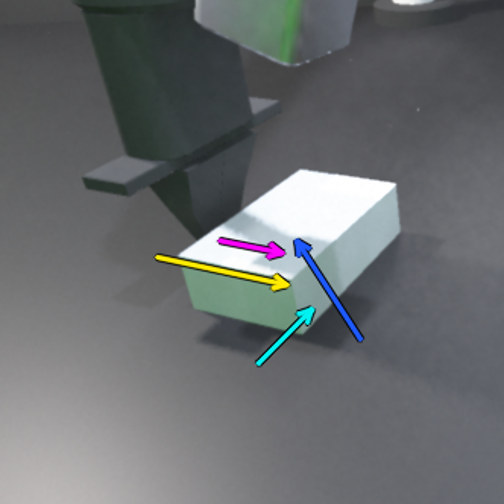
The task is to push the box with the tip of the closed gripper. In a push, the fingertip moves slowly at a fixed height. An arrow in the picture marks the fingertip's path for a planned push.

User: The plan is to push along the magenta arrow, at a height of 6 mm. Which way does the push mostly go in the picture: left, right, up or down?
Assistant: right

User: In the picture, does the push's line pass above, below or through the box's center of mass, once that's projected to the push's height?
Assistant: Through it

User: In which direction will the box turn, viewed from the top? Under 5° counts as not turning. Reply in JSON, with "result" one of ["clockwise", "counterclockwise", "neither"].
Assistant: {"result": "neither"}
